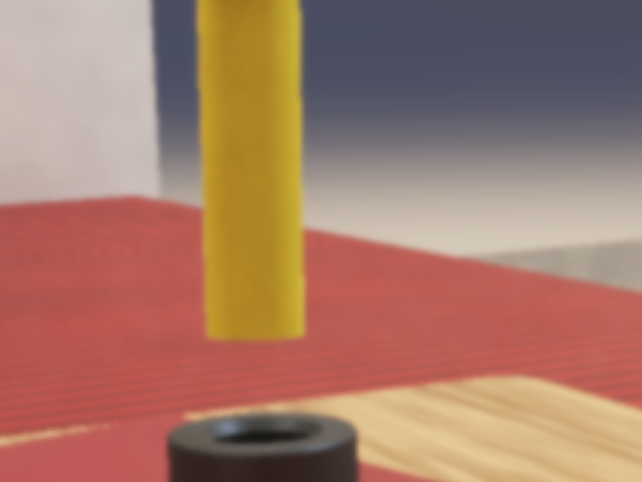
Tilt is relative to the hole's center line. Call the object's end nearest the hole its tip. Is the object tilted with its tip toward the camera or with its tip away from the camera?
It's tilted 3° with its tip toward the camera.
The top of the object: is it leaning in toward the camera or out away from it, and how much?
Out away from the camera, 3 degrees
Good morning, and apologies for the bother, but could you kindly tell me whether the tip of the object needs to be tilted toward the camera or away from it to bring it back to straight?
Away
